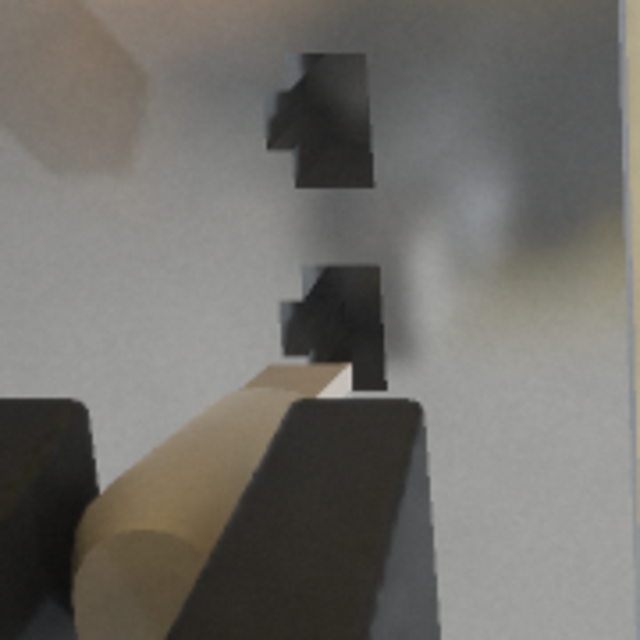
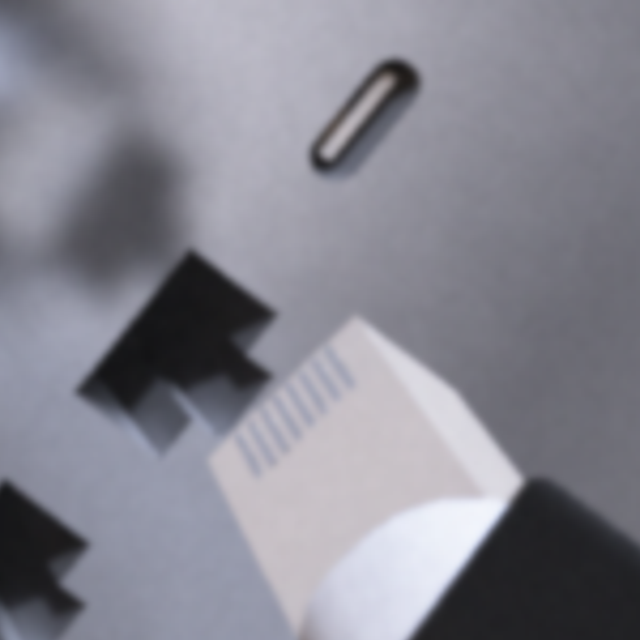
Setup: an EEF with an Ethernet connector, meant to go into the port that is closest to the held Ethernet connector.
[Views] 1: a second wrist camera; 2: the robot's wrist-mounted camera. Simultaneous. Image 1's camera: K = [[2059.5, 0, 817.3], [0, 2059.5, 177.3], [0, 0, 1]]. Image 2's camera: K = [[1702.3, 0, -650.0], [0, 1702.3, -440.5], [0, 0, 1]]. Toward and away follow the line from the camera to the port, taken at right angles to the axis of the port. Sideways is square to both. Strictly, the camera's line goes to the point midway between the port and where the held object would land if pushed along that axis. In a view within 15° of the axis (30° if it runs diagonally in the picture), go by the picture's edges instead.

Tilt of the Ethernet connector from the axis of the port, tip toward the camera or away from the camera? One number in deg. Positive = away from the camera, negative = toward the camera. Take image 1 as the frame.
+8
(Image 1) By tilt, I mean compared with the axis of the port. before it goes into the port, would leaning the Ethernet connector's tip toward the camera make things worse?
no
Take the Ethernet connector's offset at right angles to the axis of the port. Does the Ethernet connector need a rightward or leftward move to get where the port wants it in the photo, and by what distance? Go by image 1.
Leftward, 2.3 mm
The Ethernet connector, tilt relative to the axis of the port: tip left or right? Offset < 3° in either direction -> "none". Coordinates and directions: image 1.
Right
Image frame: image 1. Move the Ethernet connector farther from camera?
No
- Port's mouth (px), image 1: [344, 328]
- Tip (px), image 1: [313, 431]
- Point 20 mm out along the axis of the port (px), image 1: [289, 416]
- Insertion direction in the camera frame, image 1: [0.00, -0.28, 0.96]
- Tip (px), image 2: [326, 422]
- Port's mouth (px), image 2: [175, 353]
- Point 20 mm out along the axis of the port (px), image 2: [343, 544]
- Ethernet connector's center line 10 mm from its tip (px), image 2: [409, 554]
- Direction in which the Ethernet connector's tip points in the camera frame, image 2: [0.15, -0.15, 0.98]
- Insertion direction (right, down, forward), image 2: [0.05, -0.03, 1.00]
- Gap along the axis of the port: 0.0141 m
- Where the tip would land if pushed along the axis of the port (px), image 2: [210, 303]
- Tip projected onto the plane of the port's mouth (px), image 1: [350, 369]
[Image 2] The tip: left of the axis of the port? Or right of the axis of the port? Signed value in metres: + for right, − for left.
+0.0038
